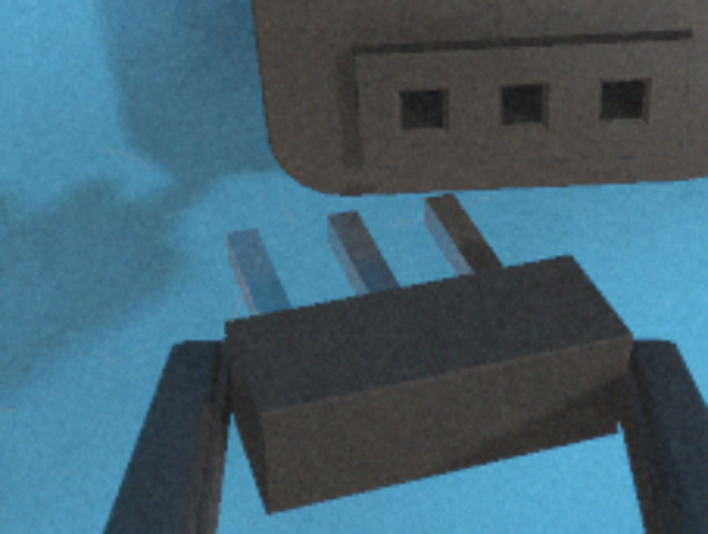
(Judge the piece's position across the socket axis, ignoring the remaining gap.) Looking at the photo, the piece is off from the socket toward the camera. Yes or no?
No
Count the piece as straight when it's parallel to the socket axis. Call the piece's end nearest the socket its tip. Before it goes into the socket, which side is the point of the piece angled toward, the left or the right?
It's angled toward the left.
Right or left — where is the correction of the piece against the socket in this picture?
Right
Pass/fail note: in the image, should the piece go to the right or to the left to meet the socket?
To the right
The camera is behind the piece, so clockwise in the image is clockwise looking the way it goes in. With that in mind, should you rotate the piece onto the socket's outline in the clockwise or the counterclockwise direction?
Rotate it in the counterclockwise direction.
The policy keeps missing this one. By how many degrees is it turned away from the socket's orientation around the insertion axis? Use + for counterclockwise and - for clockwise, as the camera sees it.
-3°
